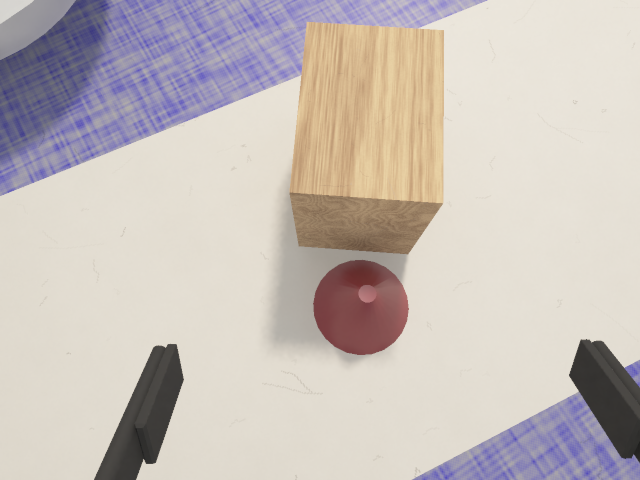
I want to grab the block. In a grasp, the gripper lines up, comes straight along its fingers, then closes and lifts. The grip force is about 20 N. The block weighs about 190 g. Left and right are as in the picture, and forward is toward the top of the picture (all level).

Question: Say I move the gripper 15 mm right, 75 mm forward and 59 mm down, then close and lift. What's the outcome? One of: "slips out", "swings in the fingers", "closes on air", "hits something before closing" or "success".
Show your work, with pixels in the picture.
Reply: Open fingertips: (280, 163) and (502, 161)
Their height above the table: 70 mm
Way in: clear.
The fingers overlap it by 9 mm from their tips.
Width at the pads: 56 mm
Once gripped, the pads press on it head-on.
Weight: about 190 g
Center of mass: (363, 150)
The pads can hold that.
Answer: success
